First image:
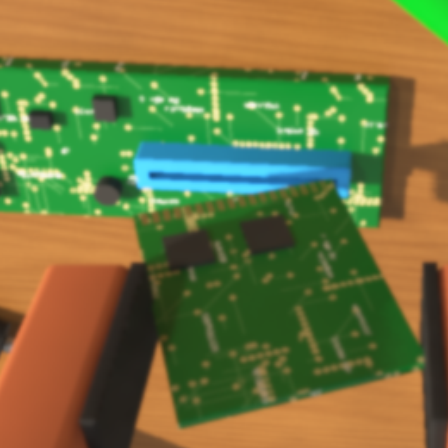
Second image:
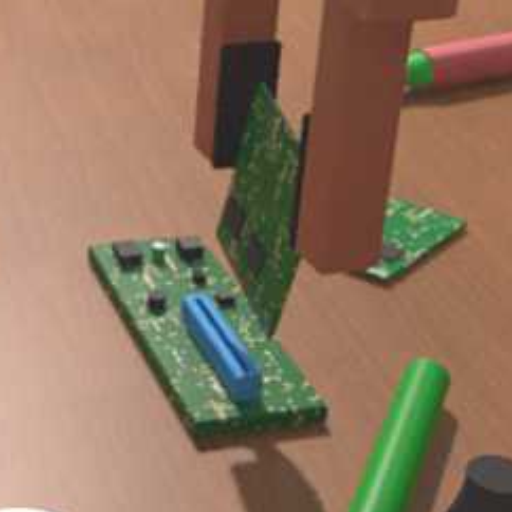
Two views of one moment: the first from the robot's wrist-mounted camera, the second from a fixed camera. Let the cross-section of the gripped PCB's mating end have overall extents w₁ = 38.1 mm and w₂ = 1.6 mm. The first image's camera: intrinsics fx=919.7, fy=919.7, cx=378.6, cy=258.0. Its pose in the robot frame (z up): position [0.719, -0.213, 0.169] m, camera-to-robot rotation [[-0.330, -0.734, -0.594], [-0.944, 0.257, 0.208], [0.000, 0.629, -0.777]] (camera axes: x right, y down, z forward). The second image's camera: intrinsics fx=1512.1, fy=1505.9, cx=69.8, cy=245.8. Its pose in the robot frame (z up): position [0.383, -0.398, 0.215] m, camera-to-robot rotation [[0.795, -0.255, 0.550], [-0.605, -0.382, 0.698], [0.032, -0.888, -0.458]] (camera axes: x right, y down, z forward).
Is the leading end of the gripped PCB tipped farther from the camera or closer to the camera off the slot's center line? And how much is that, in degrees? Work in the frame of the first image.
farther, 5°
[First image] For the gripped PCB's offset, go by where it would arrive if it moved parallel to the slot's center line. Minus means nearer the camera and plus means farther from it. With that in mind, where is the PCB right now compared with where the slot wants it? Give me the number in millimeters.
-4.8 mm
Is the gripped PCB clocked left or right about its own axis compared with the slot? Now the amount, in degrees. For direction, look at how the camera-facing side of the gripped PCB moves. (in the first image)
left, 3°
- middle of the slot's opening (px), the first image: [243, 179]
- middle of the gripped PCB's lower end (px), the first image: [234, 199]
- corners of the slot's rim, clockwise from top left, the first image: [147, 171], [337, 179], [337, 187], [148, 179]
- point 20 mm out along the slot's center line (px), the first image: [231, 239]
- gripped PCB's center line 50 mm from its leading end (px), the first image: [302, 380]
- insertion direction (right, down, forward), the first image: [0.00, -0.63, 0.78]
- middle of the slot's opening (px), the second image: [221, 333]
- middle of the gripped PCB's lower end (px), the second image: [242, 286]
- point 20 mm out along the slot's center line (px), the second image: [227, 266]
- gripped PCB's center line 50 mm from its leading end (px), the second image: [288, 143]
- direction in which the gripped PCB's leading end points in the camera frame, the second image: [-0.14, 0.70, 0.70]
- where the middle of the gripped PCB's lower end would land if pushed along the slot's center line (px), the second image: [238, 331]
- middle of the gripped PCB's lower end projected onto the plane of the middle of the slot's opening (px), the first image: [243, 159]
